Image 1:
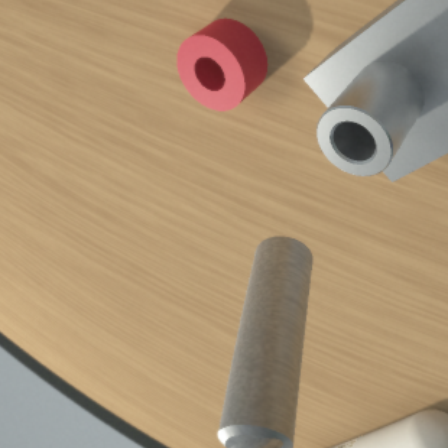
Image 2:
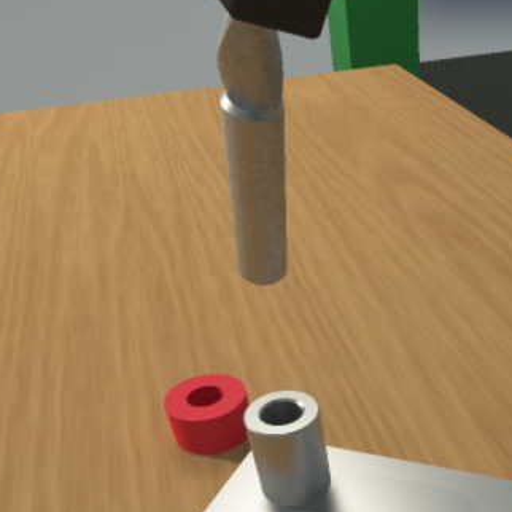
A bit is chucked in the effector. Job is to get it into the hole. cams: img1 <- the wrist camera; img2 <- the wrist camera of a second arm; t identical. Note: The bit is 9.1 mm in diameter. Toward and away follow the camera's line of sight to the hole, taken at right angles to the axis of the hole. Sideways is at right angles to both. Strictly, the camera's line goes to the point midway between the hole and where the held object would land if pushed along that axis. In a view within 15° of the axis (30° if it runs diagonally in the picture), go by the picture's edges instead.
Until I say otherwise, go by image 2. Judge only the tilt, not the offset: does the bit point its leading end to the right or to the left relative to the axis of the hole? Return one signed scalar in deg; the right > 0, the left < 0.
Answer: -6
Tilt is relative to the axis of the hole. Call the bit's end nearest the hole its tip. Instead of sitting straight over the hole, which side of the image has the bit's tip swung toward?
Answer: Left
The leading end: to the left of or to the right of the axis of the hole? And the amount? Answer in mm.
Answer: 1.9 mm right
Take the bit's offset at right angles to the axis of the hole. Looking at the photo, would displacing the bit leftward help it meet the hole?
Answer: Yes
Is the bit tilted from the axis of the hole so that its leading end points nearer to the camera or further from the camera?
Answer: Further
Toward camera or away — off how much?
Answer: 2.1 mm toward the camera.
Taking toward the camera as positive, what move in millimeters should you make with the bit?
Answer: -2.1 mm
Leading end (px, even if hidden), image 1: [284, 253]
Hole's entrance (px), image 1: [353, 143]
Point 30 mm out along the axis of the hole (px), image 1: [282, 240]
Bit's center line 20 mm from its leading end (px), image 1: [267, 358]
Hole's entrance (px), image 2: [281, 411]
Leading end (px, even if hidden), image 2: [262, 270]
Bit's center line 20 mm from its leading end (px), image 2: [257, 177]
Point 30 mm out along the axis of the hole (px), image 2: [255, 284]
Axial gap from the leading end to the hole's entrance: 33.5 mm
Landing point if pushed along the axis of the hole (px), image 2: [291, 415]
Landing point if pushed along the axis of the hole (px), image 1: [364, 140]
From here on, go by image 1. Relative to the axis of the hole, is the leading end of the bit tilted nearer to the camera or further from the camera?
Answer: Further
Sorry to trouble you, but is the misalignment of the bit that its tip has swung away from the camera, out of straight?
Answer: Yes
